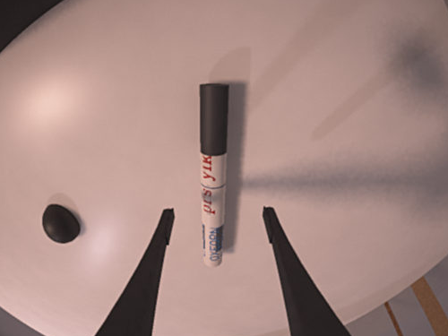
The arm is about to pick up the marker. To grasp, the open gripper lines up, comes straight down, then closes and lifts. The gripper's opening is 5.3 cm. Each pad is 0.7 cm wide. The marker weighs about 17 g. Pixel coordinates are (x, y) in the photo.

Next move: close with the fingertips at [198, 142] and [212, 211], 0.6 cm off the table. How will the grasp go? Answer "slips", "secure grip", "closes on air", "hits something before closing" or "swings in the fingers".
hits something before closing
